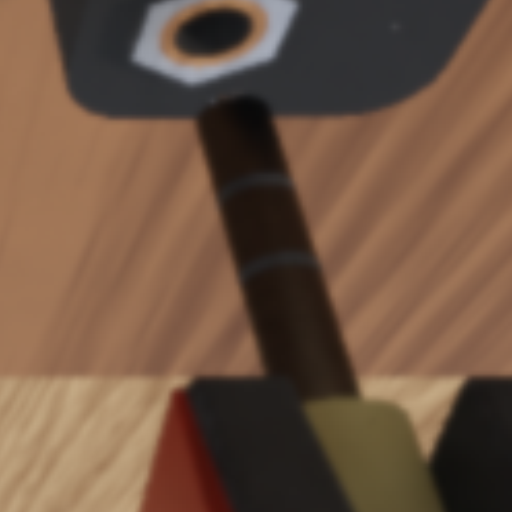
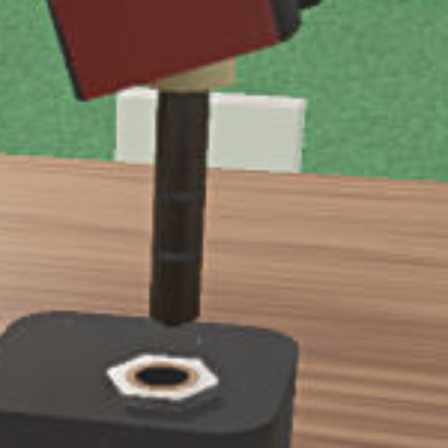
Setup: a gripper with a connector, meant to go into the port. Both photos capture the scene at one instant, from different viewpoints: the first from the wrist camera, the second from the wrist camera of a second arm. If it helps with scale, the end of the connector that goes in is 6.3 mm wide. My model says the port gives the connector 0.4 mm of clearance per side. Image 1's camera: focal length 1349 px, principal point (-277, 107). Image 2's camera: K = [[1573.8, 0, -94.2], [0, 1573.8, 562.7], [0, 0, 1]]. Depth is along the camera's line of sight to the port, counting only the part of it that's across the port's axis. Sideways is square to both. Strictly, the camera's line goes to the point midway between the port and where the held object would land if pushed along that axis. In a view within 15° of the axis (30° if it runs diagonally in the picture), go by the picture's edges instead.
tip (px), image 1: (230, 109)
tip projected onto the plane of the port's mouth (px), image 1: (210, 41)
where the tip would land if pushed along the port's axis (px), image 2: (171, 377)
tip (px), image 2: (174, 320)
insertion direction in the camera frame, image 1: [0.00, -0.79, 0.61]
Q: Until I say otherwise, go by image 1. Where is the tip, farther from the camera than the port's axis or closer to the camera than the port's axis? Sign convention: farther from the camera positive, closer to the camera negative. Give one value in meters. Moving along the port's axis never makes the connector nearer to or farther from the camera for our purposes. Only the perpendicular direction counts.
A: 0.0011
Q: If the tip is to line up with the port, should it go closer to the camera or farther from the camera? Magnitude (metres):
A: closer, 0.0011 m
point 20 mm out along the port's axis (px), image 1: (269, 220)
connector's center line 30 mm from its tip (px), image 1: (326, 432)
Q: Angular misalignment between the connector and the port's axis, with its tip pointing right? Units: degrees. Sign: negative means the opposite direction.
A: 0
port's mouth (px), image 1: (213, 32)
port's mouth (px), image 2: (162, 376)
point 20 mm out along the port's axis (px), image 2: (168, 226)
